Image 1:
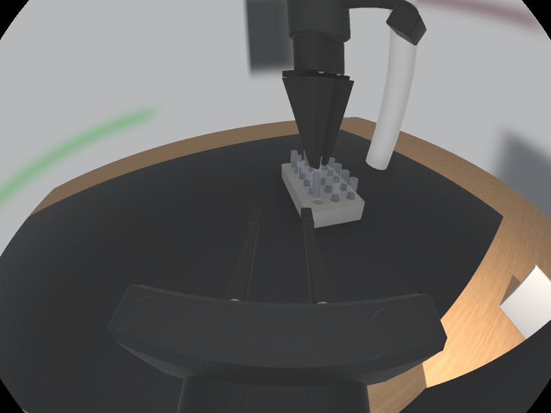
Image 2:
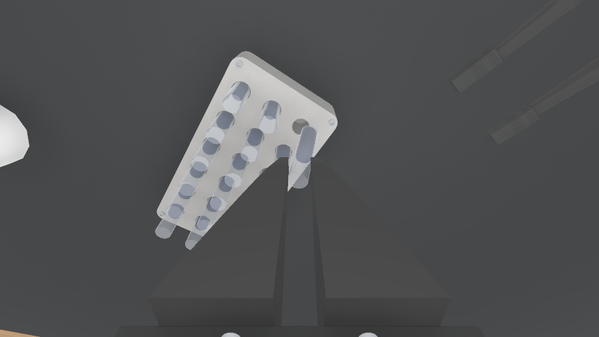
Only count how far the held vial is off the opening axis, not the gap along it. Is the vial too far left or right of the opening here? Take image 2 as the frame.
right
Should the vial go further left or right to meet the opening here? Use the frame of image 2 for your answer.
left
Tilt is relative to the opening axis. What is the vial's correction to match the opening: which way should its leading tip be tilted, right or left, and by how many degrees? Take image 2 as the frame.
Left, 10 degrees
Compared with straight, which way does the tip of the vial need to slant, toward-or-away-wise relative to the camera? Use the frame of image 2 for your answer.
Away from the camera
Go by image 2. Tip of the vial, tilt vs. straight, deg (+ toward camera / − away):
9°
